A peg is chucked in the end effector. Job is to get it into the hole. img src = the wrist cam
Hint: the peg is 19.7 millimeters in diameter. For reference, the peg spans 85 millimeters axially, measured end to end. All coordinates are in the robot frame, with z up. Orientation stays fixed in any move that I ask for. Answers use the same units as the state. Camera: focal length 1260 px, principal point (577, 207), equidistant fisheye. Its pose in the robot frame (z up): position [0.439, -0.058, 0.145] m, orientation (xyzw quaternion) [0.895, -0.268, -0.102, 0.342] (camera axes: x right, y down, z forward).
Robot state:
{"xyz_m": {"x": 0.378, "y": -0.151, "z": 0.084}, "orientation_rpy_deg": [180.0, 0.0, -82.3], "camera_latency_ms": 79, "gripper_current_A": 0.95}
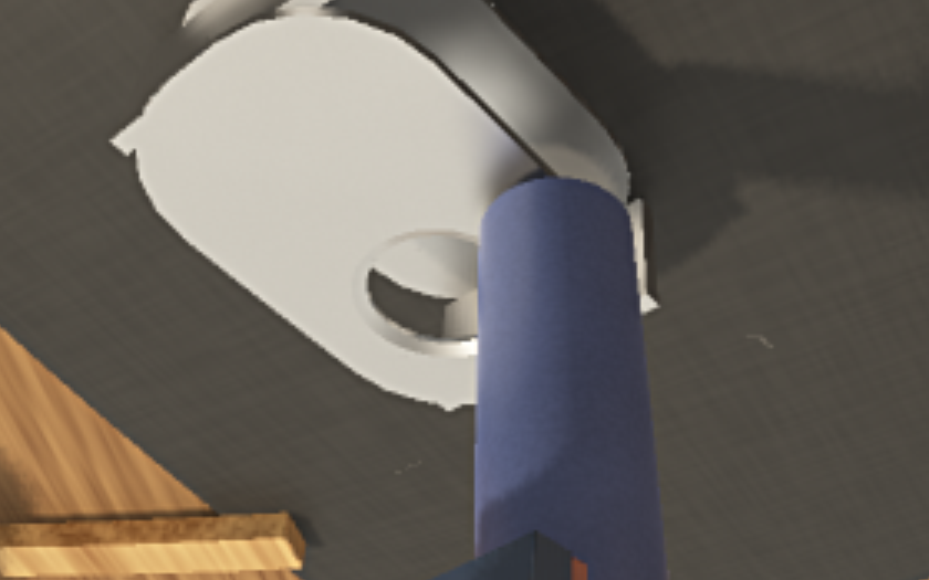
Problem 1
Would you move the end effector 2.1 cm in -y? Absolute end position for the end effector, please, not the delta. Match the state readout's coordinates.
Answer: {"x": 0.378, "y": -0.172, "z": 0.084}

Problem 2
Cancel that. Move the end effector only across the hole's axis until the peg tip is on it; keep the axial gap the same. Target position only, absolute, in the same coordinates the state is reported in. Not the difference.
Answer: {"x": 0.357, "y": -0.155, "z": 0.084}
